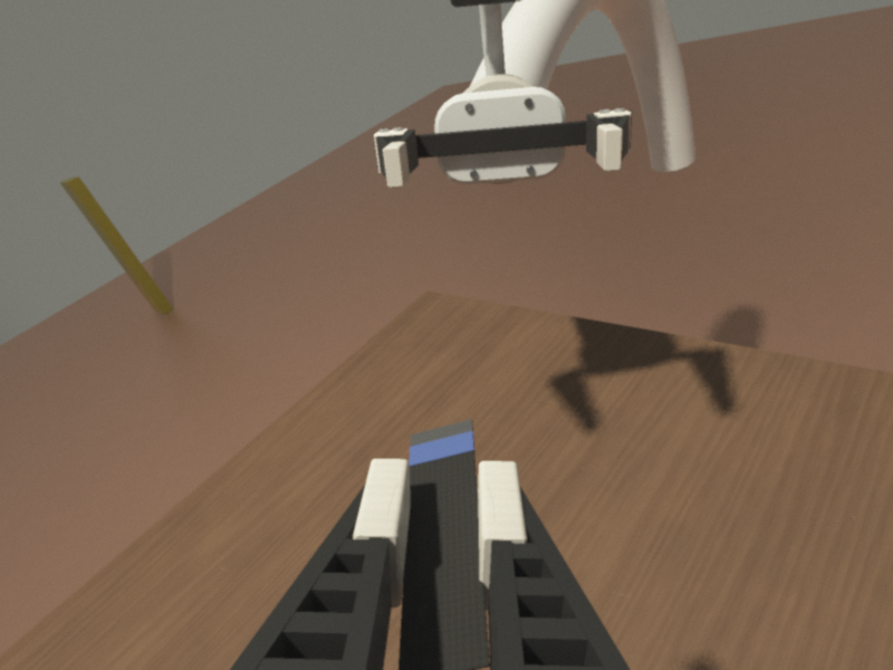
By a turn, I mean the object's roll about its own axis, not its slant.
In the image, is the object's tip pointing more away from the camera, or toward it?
away

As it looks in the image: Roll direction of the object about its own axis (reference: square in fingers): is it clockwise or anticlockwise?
anticlockwise

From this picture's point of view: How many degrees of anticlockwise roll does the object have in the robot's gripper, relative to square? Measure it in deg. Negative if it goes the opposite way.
19

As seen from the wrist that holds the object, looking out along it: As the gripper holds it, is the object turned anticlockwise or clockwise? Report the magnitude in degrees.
19° anticlockwise

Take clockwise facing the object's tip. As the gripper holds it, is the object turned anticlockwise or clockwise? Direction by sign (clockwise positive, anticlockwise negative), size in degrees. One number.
19
